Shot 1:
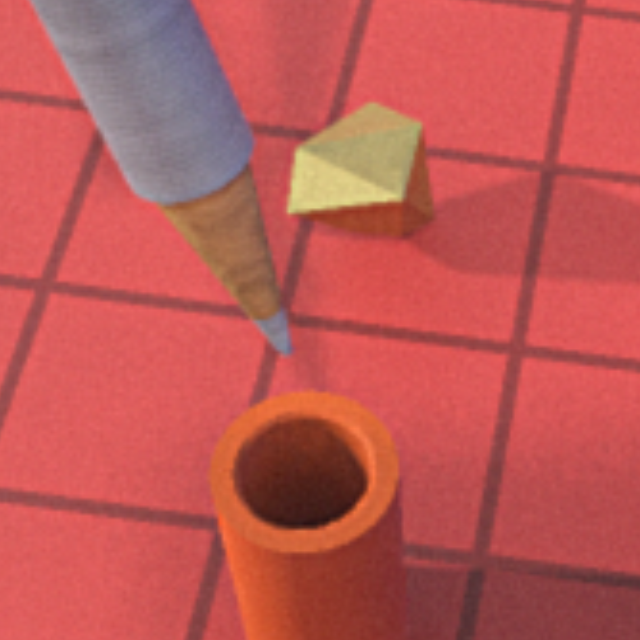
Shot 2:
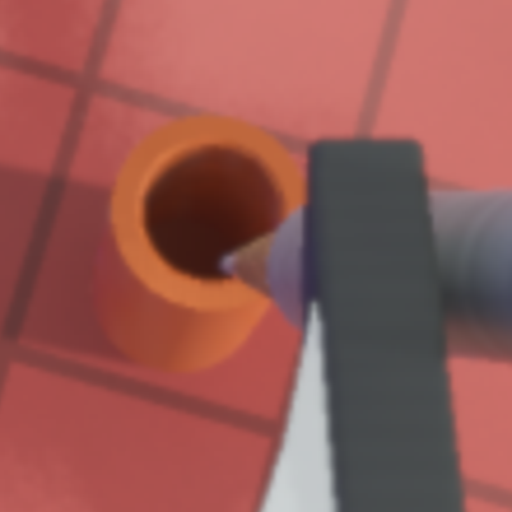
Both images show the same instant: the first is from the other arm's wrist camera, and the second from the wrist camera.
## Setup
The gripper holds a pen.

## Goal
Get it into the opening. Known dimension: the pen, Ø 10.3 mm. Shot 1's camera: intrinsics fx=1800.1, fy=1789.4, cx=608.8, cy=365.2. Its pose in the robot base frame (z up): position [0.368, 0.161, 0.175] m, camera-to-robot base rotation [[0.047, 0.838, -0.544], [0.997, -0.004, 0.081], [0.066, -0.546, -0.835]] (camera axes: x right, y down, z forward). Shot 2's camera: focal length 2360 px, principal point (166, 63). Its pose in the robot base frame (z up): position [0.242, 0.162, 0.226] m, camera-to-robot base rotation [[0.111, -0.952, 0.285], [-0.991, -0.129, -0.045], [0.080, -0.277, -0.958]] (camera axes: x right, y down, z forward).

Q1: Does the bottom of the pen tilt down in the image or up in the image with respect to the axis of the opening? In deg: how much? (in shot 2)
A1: Up, 11°

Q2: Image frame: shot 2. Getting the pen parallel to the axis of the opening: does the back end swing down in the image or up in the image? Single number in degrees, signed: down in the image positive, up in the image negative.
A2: -11

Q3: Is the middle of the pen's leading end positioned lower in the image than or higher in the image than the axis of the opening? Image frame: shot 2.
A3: Lower

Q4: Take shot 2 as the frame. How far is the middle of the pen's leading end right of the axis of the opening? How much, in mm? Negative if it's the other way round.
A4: +0.3

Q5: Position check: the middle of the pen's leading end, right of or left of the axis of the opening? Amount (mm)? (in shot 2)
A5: Right, 0.3 mm

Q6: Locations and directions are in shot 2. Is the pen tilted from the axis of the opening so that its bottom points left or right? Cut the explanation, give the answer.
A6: Left

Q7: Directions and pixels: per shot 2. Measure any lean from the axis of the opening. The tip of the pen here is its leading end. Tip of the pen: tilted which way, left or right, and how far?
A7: 14° to the left
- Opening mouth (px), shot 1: (304, 469)
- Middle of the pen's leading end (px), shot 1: (287, 352)
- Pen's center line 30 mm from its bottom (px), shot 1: (154, 84)
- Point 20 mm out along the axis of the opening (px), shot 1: (285, 346)
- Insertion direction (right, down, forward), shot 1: [-0.07, 0.55, 0.84]
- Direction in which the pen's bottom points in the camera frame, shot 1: [0.20, 0.66, 0.72]
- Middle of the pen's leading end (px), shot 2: (227, 264)
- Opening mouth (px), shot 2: (211, 211)
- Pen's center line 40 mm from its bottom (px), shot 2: (441, 273)
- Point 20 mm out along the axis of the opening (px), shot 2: (237, 153)
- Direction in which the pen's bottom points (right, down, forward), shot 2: [-0.31, 0.07, 0.95]
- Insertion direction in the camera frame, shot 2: [-0.08, 0.28, 0.96]
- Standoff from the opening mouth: 9.6 mm
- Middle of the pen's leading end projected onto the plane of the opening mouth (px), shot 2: (215, 287)
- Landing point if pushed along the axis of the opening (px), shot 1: (296, 409)

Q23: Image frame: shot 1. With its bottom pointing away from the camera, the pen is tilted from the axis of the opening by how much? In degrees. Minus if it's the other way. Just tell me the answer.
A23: -13

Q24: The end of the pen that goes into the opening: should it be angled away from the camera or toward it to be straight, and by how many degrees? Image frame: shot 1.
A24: Away from the camera, 13°

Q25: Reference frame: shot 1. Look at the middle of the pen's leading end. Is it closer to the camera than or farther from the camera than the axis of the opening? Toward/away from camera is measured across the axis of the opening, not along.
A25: Farther
